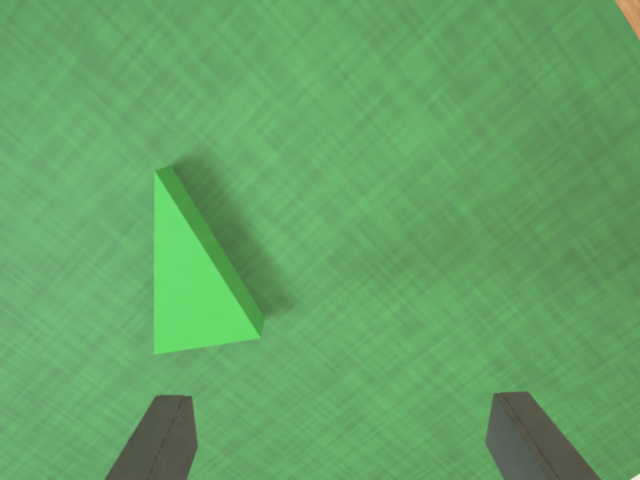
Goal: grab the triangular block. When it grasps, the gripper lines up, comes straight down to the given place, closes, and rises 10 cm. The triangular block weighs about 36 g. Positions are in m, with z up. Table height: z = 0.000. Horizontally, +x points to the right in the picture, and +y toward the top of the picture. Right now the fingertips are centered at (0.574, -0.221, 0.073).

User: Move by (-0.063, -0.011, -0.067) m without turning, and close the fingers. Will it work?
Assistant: Yes.

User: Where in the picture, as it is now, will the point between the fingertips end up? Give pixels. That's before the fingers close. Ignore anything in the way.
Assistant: (208, 339)

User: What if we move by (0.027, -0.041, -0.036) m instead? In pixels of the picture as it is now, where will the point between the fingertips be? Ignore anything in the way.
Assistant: (395, 432)

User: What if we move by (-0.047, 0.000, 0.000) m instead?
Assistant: (203, 421)

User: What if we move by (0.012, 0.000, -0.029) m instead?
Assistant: (367, 366)

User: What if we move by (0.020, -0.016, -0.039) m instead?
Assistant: (380, 382)

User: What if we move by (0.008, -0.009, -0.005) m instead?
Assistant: (363, 428)

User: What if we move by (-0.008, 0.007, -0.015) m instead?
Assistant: (318, 375)

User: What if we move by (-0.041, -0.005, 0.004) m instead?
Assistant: (220, 443)
